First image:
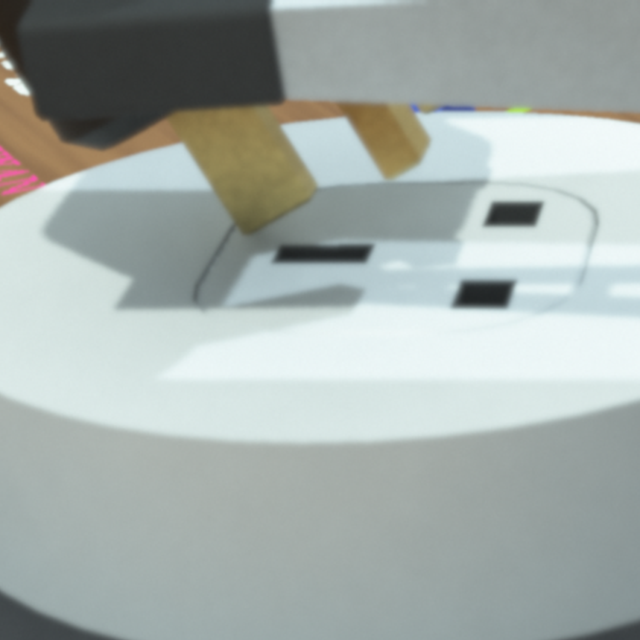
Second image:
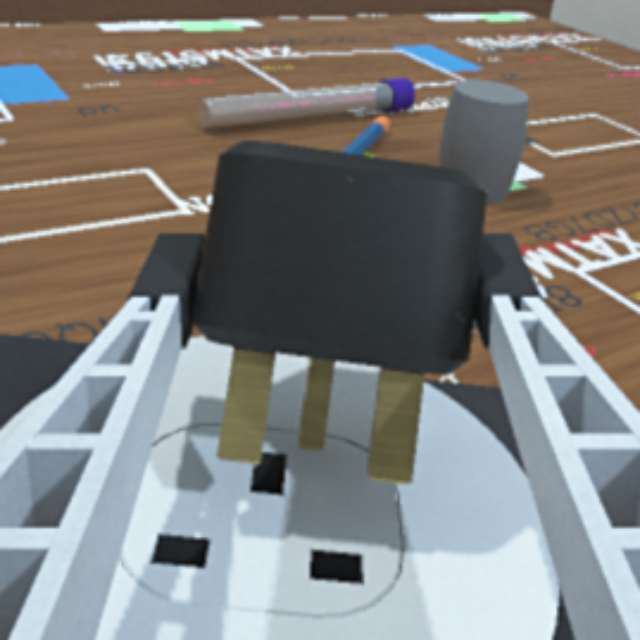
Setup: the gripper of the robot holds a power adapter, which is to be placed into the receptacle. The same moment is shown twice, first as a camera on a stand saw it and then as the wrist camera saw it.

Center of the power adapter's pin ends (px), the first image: [346, 177]
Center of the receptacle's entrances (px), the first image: [400, 253]
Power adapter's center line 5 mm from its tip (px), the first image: [319, 134]
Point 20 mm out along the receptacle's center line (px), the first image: [386, 50]
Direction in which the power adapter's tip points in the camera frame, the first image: [0.52, 0.82, 0.25]
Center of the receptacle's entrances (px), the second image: [264, 508]
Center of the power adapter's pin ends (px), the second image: [311, 455]
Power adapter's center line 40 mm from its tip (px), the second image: [346, 201]
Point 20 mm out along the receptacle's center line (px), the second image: [277, 398]
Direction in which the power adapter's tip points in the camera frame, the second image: [-0.14, 0.98, -0.17]
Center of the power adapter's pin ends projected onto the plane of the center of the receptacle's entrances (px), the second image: [307, 484]
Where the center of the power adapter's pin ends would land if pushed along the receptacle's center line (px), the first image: [350, 231]

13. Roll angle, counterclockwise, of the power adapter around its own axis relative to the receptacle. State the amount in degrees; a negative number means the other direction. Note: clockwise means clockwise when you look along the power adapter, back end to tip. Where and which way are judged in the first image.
0

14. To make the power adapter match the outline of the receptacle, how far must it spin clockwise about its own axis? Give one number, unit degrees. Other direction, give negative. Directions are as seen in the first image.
0

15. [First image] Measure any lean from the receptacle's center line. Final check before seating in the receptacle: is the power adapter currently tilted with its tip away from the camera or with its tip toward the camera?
It is tilted with its tip 8° toward the camera.

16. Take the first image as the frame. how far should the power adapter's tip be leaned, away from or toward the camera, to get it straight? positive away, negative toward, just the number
+8°

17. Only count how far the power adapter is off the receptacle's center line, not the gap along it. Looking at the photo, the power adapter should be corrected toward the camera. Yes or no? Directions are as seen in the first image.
Yes

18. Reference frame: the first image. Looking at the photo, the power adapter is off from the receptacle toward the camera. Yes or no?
No

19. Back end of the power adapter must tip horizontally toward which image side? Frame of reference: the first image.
Right

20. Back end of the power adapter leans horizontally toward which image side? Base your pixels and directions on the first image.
Left

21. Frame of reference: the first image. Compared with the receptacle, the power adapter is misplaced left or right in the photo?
Left

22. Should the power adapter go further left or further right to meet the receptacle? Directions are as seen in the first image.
right

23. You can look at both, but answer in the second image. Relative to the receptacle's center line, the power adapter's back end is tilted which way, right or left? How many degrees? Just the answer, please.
Right, 1°

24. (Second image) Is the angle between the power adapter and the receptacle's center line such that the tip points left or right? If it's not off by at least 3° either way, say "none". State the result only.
none
